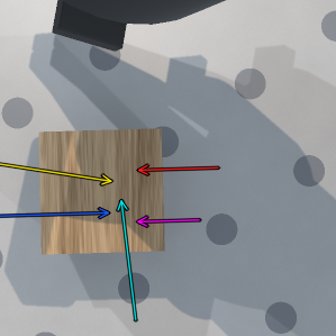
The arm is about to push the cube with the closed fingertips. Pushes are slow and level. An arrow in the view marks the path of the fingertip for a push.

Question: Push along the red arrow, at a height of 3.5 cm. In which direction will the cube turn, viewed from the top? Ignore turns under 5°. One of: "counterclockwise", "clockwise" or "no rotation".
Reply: counterclockwise

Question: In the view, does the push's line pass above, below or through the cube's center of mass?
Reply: Above it

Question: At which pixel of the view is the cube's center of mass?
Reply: [107, 192]

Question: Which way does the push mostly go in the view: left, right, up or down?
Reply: left
